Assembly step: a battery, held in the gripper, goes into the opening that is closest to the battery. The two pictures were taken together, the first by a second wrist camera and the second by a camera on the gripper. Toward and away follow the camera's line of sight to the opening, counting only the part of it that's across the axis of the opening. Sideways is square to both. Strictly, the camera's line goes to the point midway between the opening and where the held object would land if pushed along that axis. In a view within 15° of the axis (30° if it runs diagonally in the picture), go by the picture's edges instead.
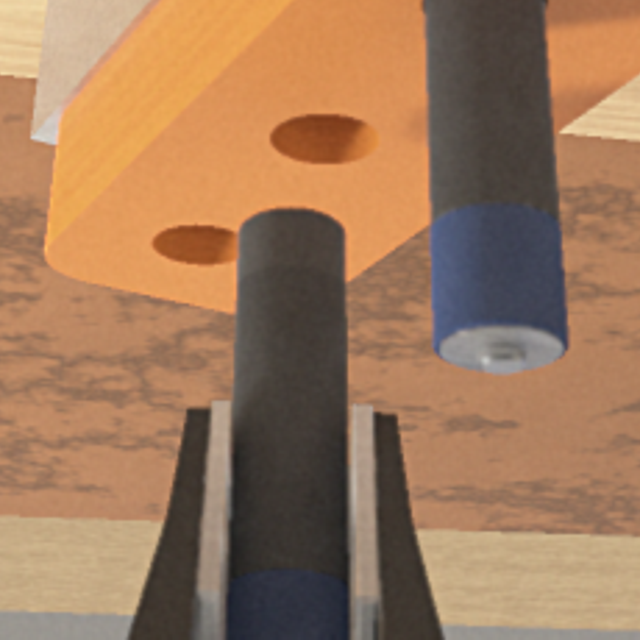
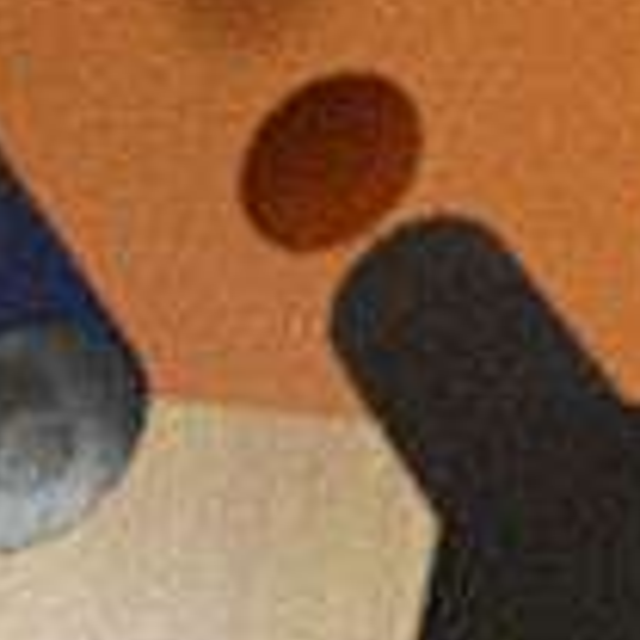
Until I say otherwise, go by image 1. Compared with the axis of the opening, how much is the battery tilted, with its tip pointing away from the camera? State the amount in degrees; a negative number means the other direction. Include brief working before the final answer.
If it were straight, the battery would be seen about 66° from end-on
It's seen about 61° from end-on
Its back end leans 66 - 61 = 5° towards the camera, so its tip points away from the camera
=> 5
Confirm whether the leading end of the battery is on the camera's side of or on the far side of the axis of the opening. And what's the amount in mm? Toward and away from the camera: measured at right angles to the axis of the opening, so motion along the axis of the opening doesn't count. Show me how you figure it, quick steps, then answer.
Image 1: tip at (292, 231), opening at (324, 139)
Image 2: tip at (420, 300), opening at (332, 162)
Let g be the gap along the axis, d the offset away from image 1's camera, and s the offset to the right in image 1
s ≈ -3.1 mm
In image 1 it looks 8.8 mm out along the axis: 0.89 g + 0.46 d = 8.8
In image 2 it looks -1.3 mm across the axis (right is positive): 0.85 d + 0.53 s = -1.3
Solving: g = 9.7 mm, d = 0.4 mm
=> Far side, 0.4 mm
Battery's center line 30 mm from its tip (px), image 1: (288, 542)
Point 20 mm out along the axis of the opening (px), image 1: (322, 331)
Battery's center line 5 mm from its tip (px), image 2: (456, 352)
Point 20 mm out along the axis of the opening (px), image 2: (505, 357)
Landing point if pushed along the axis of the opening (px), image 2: (341, 209)
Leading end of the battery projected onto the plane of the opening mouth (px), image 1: (294, 140)
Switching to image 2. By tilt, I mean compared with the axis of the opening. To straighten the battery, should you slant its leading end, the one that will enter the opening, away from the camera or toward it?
toward
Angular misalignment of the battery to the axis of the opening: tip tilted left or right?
Right
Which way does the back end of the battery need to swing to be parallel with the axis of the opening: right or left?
Right
